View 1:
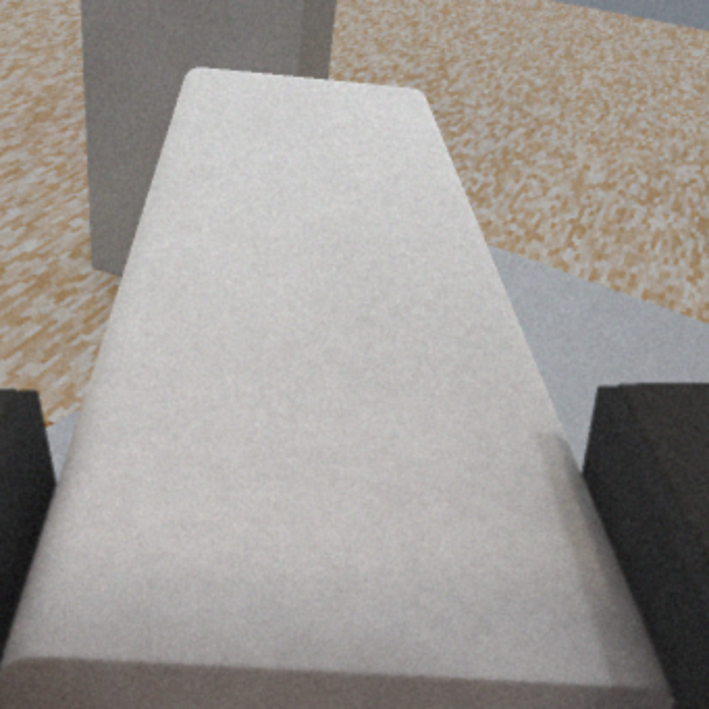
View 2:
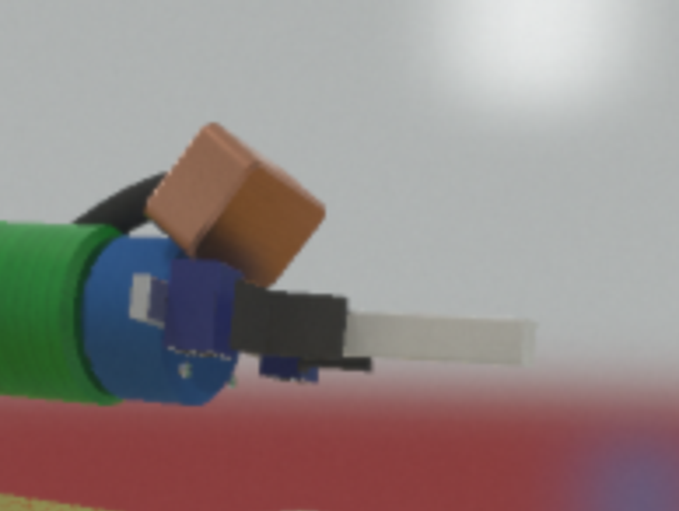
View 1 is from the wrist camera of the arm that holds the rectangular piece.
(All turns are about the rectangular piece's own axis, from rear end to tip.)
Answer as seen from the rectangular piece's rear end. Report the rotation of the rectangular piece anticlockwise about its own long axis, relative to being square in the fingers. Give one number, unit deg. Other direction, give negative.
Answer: -6
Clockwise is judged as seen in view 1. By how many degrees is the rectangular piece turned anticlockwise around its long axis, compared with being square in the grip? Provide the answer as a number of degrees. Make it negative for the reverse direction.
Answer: -6
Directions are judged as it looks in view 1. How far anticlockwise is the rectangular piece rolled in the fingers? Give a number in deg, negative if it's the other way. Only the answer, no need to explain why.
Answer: -6
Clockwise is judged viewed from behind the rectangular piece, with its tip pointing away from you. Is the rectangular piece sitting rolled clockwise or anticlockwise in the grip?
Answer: clockwise
